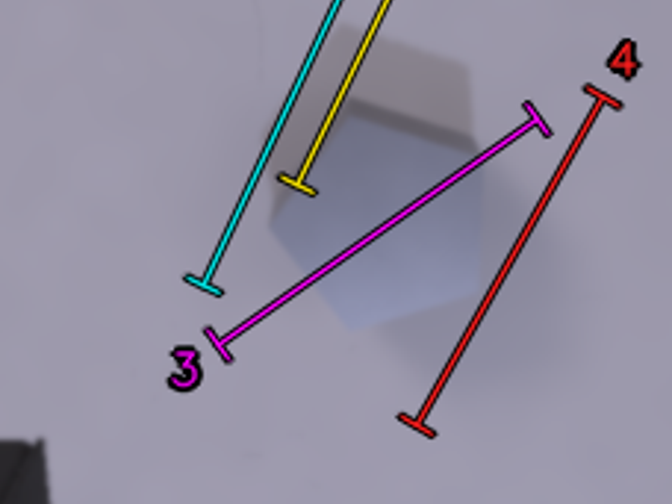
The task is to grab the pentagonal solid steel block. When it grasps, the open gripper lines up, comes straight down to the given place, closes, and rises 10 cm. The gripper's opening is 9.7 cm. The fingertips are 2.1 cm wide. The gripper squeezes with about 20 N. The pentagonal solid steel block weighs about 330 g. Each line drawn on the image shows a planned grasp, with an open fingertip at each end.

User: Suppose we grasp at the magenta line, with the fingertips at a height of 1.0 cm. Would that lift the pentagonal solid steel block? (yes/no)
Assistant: yes
